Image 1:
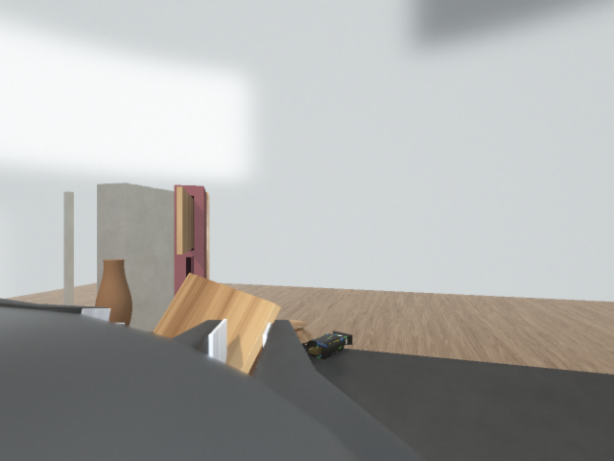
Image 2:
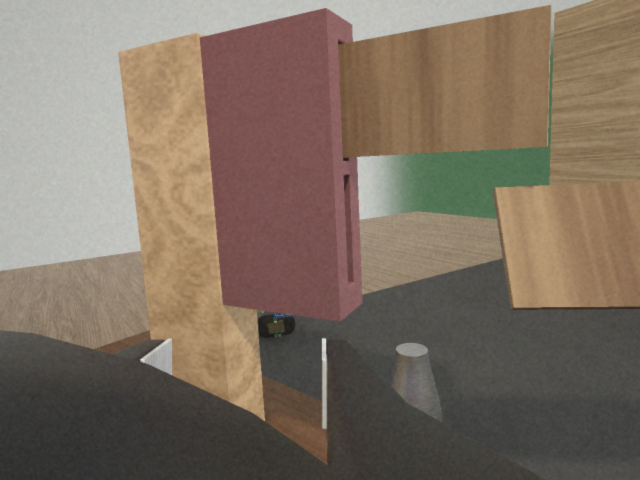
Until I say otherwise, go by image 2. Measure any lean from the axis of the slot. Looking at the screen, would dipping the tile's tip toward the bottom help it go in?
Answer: No
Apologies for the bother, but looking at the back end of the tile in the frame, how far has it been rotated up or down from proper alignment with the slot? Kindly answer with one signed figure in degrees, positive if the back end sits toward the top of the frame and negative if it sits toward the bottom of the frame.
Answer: +4°
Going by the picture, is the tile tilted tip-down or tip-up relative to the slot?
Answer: tip-down
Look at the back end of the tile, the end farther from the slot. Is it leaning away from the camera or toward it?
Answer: Away
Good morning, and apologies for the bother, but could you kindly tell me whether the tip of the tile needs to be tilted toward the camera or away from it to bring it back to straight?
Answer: Away
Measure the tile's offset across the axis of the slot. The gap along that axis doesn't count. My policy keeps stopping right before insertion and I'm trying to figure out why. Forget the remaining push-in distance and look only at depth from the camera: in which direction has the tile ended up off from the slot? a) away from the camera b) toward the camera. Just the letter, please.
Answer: b
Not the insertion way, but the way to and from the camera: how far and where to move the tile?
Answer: 3.5 mm farther from the camera
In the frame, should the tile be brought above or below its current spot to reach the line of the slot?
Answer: Above
